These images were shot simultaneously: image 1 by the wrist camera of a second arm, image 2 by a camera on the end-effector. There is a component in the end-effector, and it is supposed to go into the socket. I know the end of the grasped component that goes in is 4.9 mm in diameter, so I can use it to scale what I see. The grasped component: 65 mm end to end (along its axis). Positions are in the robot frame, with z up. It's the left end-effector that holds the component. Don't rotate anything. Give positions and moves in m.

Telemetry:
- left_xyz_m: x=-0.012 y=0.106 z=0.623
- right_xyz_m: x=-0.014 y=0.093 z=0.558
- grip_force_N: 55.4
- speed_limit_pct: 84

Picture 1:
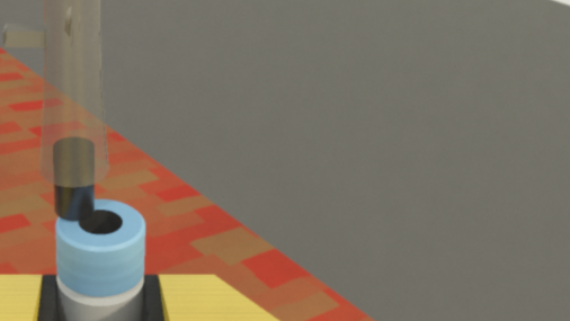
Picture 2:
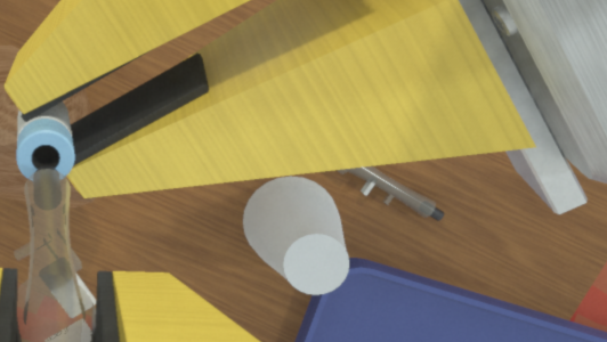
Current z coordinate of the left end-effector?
0.623
